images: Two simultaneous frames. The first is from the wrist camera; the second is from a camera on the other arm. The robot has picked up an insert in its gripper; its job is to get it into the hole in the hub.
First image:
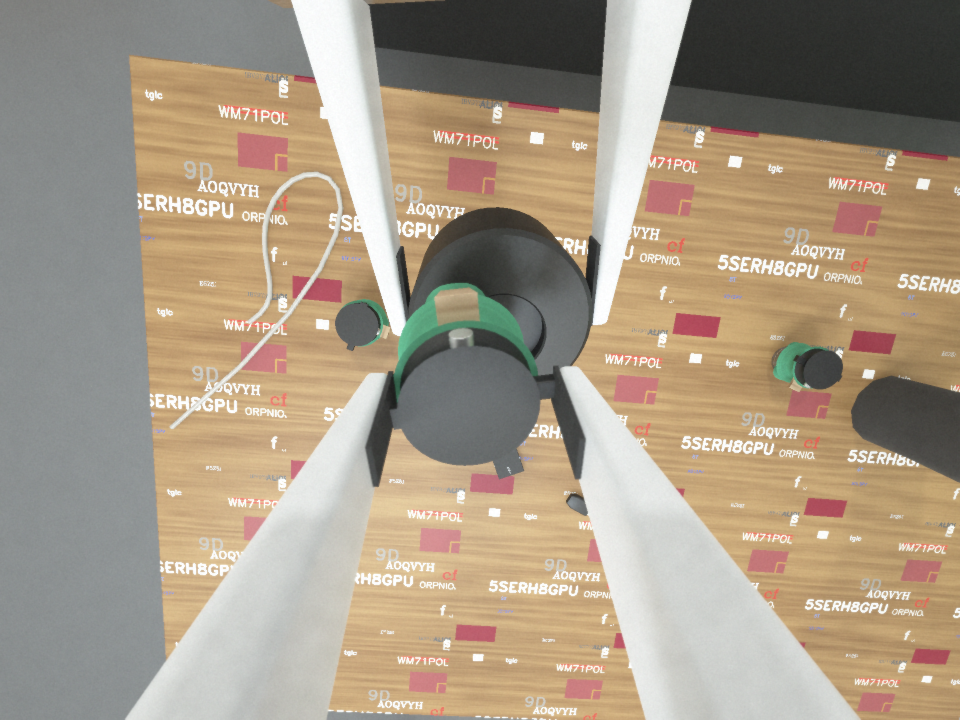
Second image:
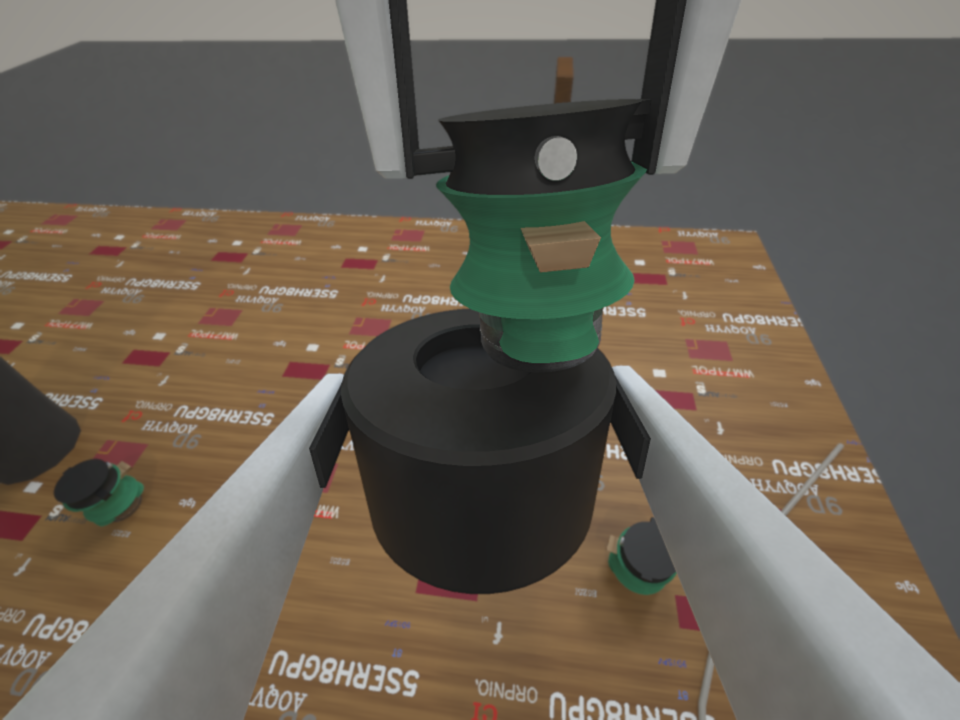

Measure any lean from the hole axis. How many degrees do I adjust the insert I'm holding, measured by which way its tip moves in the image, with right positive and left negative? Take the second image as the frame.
-4°
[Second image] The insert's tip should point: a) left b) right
a
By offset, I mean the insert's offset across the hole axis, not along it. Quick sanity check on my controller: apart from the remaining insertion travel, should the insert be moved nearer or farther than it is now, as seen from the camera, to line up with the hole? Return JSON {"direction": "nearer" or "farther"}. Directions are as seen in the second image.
{"direction": "farther"}
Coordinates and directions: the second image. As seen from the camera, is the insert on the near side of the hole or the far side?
near
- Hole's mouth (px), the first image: [502, 335]
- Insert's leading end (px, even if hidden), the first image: [459, 332]
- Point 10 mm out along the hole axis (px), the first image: [504, 346]
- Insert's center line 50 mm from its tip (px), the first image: [469, 405]
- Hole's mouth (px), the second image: [476, 353]
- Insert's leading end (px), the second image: [540, 341]
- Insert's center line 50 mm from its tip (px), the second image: [536, 123]
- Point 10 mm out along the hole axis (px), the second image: [475, 320]
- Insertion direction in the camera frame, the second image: [0.02, 0.84, 0.54]
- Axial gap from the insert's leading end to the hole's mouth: 6 mm
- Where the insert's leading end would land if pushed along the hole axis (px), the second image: [538, 361]
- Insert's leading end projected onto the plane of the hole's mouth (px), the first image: [459, 325]
